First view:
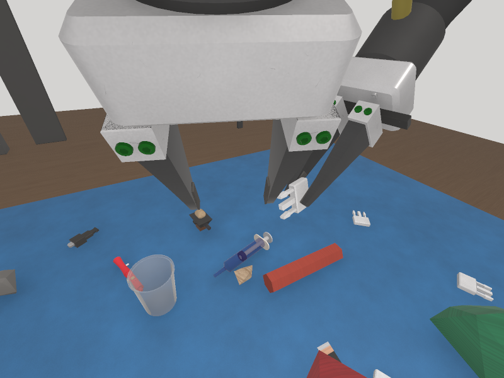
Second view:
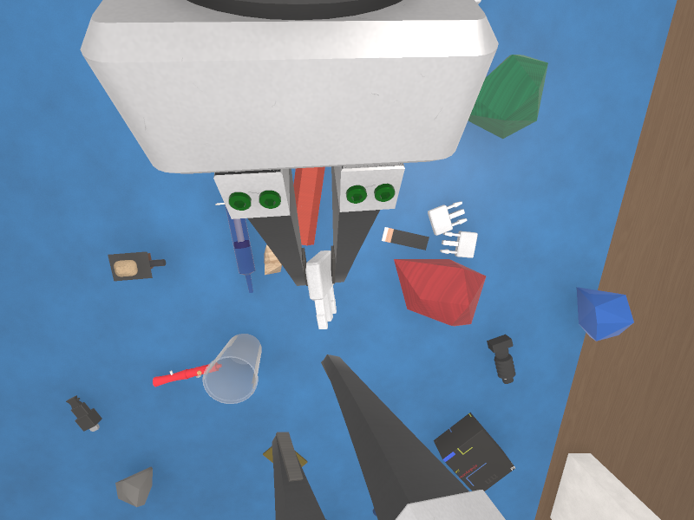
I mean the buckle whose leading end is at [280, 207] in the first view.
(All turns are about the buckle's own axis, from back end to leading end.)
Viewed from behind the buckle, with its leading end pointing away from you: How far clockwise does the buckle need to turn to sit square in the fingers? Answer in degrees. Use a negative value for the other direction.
-18
